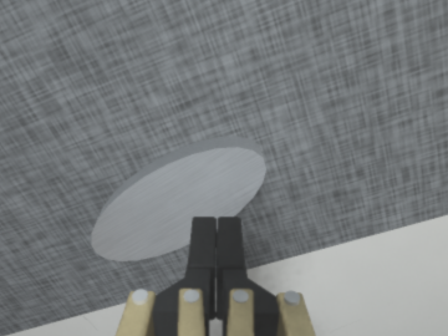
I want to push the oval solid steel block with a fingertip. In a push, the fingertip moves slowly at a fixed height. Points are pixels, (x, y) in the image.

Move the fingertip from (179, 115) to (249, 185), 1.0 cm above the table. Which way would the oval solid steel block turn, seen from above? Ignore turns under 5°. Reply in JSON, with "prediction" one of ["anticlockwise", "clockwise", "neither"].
{"prediction": "clockwise"}
